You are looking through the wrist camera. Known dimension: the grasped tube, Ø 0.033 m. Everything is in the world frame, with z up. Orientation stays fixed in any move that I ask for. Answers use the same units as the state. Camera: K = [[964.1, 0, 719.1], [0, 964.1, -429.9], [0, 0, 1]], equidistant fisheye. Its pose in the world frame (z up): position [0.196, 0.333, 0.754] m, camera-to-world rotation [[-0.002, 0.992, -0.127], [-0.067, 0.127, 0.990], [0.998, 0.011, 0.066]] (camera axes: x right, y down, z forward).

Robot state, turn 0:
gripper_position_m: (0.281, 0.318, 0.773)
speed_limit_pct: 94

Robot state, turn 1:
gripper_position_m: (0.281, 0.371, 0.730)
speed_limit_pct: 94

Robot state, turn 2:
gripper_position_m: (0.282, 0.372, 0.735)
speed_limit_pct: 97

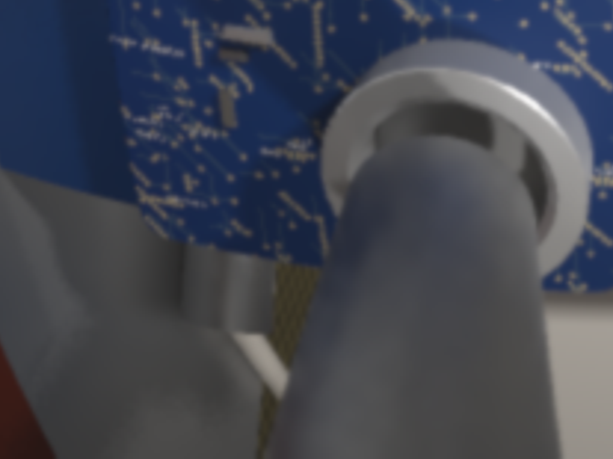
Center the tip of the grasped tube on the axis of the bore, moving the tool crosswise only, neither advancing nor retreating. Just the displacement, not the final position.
(0.000, 0.000, 0.000)
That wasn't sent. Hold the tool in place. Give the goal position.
(0.282, 0.372, 0.735)
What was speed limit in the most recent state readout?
97%
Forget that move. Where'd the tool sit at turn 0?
(0.281, 0.318, 0.773)
